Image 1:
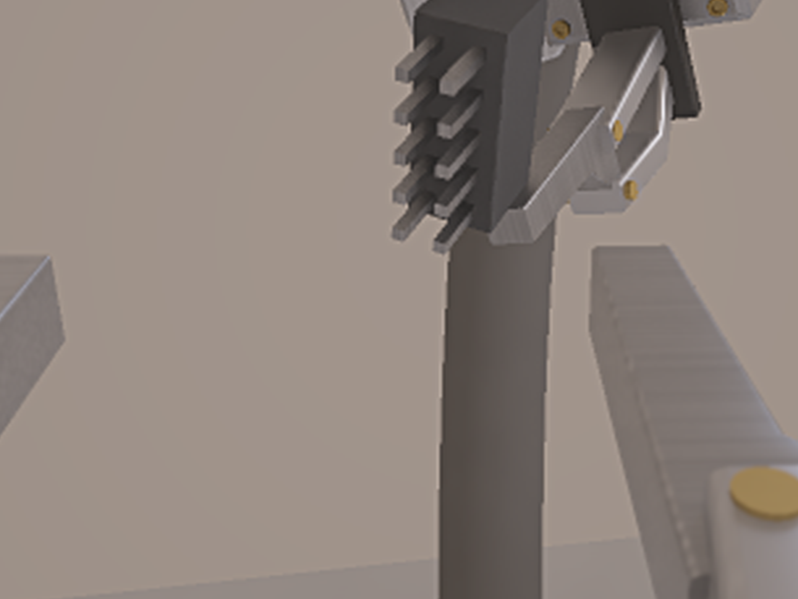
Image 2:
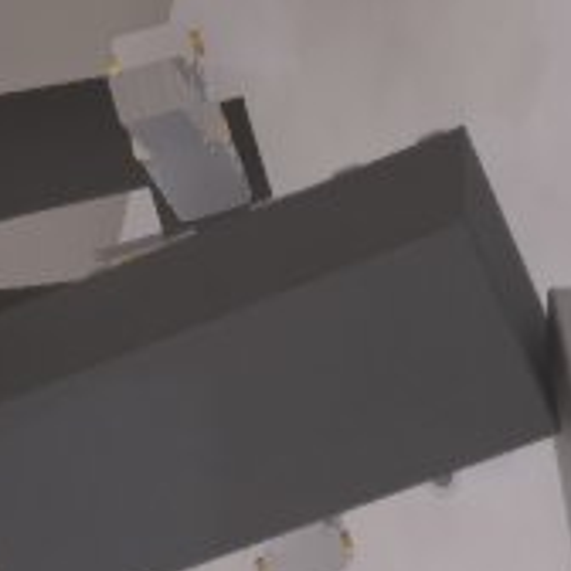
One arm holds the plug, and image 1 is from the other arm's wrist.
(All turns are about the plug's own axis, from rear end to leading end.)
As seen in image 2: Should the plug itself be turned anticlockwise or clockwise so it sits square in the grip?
clockwise

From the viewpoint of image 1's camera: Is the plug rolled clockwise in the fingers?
yes

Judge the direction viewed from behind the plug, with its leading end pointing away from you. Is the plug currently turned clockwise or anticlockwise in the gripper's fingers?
anticlockwise
